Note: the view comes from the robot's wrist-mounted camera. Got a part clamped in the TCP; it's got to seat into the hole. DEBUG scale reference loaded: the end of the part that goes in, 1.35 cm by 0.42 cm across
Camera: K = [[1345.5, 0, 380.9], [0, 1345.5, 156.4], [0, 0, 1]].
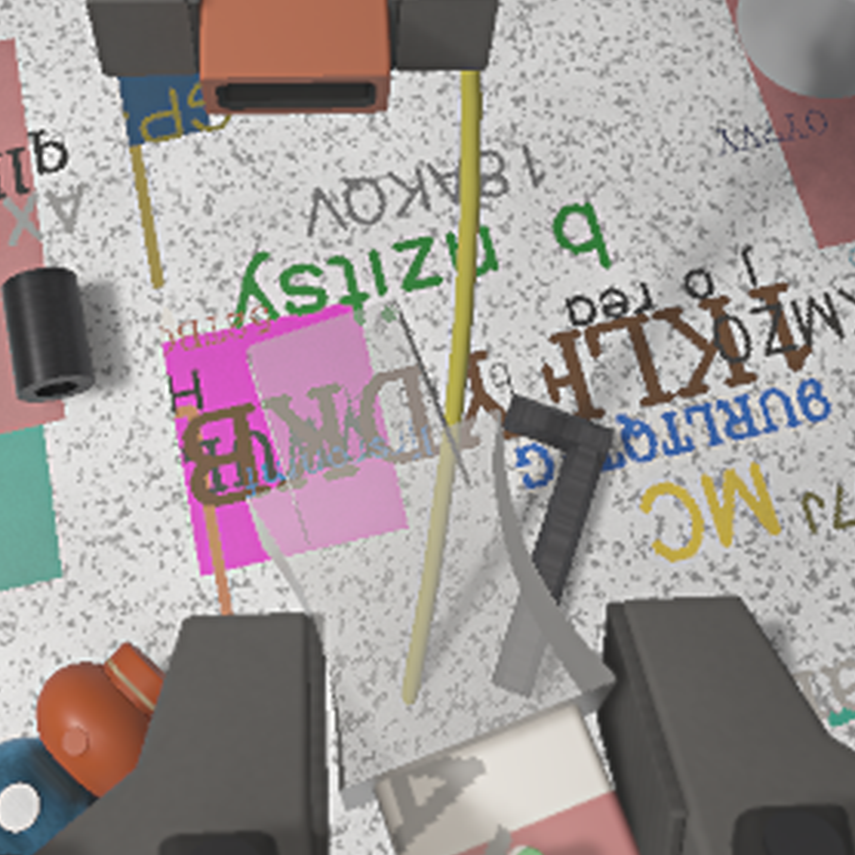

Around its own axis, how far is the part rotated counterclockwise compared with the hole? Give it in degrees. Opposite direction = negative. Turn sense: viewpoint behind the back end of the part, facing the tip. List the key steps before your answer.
Across its tip, its midline runs from [250, 356] to [393, 307]
Matched to the hole, that would run from [250, 355] to [393, 308]
So it's rolled about 2° counterclockwise
Final answer: 2
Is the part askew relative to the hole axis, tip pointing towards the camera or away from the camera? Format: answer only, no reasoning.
Away
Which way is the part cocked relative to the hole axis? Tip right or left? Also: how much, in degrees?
Left, 17 degrees
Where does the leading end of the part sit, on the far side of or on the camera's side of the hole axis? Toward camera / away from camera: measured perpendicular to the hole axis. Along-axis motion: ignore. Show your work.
Tip at [322, 331], hole at [296, 96]
Gap along the axis ≈ 24.1 mm
Pushed straight in, it lands at [316, 76]
Its miss has a component of 19.1 px towards the camera
Scale that way ≈ 4.65 px/mm
Offset = 19.1 / 4.65 = 4.1 mm
Final answer: Camera's side
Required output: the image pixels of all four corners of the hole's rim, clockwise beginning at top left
[221, 86], [370, 84], [368, 105], [224, 107]
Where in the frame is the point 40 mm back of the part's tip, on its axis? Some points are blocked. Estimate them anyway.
[504, 823]
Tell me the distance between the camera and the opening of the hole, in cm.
12.8 cm
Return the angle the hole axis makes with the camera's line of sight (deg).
65 degrees
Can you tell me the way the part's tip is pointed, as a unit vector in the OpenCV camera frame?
[-0.34, -0.80, 0.50]
